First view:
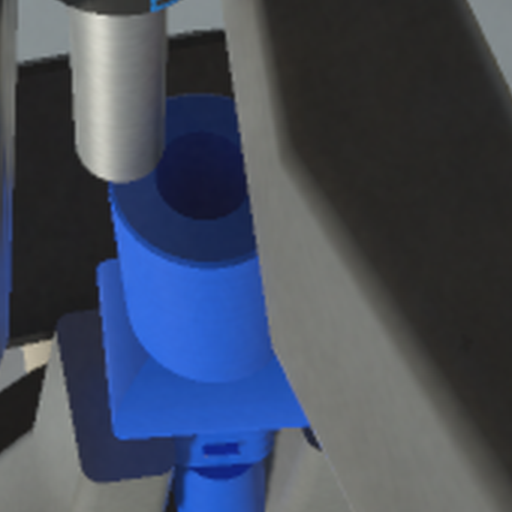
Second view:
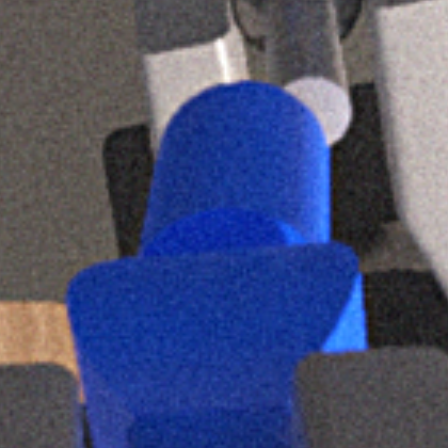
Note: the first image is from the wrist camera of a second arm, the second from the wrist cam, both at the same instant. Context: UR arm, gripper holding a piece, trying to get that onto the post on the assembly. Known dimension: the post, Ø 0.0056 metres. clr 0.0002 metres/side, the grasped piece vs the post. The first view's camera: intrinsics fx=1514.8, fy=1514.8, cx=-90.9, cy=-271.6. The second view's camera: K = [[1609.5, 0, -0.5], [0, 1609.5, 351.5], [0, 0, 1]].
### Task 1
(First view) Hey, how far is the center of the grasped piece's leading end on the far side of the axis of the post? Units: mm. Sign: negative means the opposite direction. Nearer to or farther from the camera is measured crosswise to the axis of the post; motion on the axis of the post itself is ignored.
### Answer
-1.2
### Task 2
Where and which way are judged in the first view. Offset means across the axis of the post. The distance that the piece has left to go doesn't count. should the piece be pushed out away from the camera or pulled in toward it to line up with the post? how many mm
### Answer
pushed out away from the camera, 1.2 mm
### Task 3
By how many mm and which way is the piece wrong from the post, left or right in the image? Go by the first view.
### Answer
5.3 mm right
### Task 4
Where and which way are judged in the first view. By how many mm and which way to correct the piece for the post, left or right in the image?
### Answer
5.3 mm left
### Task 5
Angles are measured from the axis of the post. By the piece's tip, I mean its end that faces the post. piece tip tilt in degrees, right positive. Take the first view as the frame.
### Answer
-3
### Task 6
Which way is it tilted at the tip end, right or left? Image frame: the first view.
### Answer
left
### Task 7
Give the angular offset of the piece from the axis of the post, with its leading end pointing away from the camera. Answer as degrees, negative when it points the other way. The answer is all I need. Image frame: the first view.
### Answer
-1
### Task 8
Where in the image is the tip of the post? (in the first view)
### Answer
[119, 141]
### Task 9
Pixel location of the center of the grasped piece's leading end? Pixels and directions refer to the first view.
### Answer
[202, 175]
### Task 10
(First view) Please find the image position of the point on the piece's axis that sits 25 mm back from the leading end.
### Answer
[210, 328]
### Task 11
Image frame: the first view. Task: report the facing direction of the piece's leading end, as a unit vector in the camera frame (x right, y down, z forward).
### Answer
[-0.16, -0.68, -0.72]
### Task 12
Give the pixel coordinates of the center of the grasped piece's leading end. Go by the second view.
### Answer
[242, 156]
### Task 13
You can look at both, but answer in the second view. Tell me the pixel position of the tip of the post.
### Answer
[310, 114]
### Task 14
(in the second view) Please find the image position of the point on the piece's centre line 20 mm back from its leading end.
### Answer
[228, 300]
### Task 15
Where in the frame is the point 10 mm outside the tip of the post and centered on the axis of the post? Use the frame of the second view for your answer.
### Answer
[317, 178]
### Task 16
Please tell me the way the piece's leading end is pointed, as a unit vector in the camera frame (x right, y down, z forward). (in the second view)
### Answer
[0.17, -0.54, 0.82]
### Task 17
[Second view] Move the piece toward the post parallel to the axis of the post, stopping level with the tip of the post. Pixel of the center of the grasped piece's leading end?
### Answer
[242, 147]
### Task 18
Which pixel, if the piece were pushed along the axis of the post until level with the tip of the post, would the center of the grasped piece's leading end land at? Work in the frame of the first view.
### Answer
[203, 164]
